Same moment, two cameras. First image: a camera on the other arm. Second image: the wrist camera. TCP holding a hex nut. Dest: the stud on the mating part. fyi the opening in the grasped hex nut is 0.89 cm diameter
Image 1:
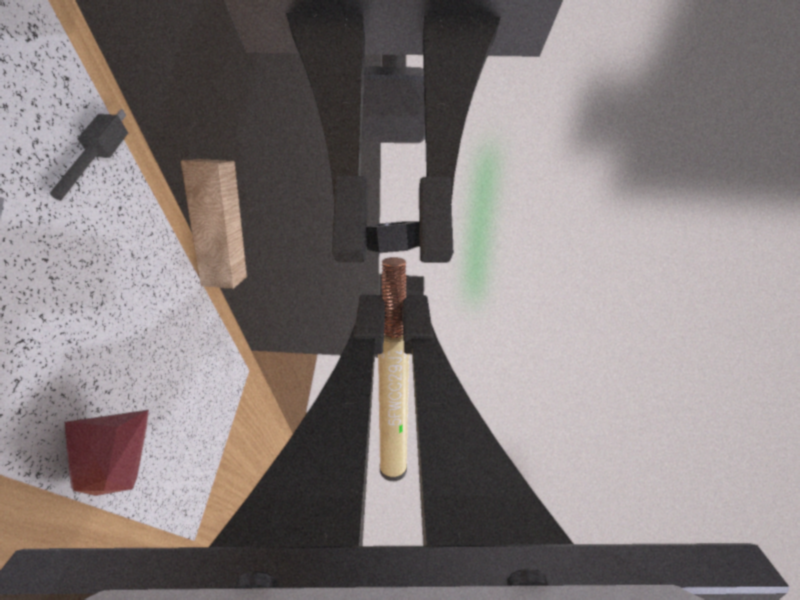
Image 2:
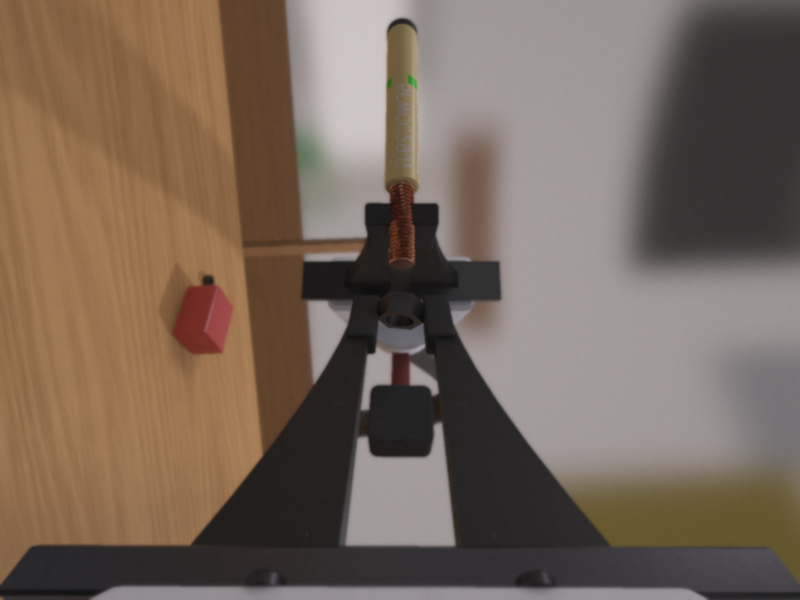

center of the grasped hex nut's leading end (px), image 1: [394, 248]
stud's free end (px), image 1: [393, 260]
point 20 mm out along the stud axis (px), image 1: [394, 195]
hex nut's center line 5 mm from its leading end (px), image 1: [392, 230]
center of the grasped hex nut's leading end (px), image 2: [401, 301]
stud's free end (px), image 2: [401, 264]
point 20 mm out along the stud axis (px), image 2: [401, 330]
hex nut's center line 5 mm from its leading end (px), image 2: [400, 315]
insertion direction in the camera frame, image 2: [0.00, -0.95, 0.30]
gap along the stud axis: 7.8 mm
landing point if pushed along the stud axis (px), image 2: [401, 279]
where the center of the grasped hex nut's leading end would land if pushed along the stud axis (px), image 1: [394, 275]
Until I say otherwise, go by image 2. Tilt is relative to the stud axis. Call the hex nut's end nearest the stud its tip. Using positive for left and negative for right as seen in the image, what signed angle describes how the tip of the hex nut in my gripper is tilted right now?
-6°
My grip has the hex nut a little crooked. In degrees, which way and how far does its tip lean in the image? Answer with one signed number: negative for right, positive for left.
-6°
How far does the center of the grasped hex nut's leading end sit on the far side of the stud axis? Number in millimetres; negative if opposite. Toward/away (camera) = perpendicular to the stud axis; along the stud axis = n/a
12.4
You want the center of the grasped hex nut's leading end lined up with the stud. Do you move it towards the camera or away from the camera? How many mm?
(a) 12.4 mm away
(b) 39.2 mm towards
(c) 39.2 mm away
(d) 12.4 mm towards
d
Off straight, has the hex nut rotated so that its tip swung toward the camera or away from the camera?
Away from the camera
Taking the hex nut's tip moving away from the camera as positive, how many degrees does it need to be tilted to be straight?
-10°
